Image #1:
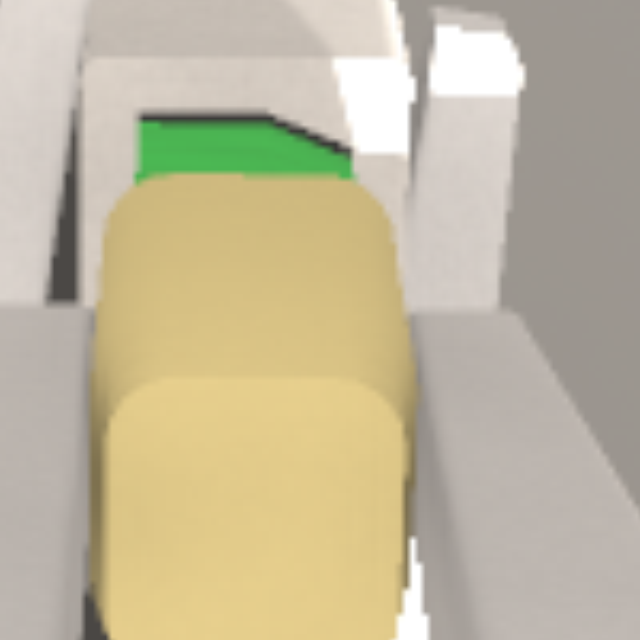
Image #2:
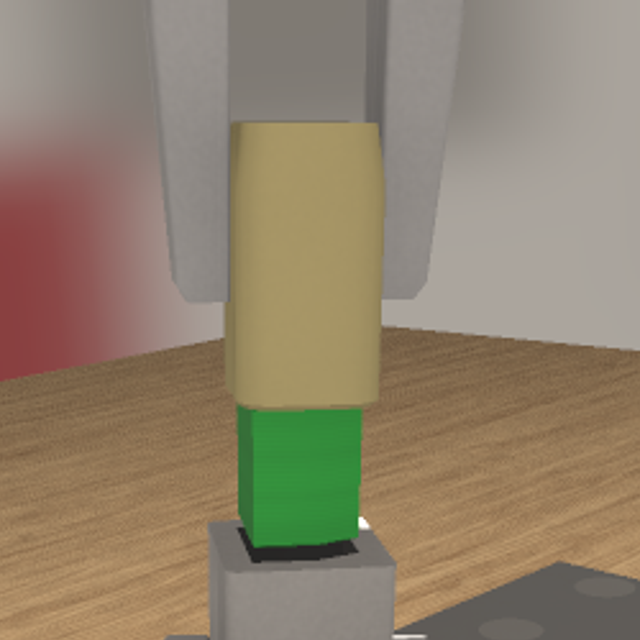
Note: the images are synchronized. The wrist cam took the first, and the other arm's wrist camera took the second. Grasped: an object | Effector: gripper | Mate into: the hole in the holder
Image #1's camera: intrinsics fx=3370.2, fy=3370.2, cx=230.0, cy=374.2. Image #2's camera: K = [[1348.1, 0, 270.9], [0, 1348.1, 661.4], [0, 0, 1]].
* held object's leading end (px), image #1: (244, 234)
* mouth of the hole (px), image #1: (243, 225)
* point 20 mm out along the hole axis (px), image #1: (247, 342)
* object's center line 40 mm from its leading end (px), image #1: (252, 500)
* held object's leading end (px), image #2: (298, 528)
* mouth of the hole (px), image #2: (297, 542)
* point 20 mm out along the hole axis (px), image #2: (299, 370)
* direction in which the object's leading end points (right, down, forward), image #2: [0.00, 0.93, 0.38]
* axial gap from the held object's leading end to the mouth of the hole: 1.6 mm
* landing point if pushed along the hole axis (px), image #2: (297, 542)
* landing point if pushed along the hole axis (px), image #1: (243, 225)

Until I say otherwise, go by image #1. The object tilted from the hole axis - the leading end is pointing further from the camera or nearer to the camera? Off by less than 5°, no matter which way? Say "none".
none

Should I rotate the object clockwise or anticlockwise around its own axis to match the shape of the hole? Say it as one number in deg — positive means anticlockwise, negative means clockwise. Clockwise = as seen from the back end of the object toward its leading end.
0

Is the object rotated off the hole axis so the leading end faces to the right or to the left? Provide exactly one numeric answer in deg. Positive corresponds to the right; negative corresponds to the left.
0
